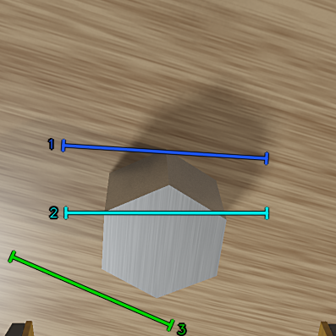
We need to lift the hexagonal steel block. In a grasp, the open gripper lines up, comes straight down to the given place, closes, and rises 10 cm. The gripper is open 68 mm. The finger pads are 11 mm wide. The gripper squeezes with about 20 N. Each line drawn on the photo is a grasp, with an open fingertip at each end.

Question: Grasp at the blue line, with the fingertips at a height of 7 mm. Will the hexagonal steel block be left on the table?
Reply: Yes.
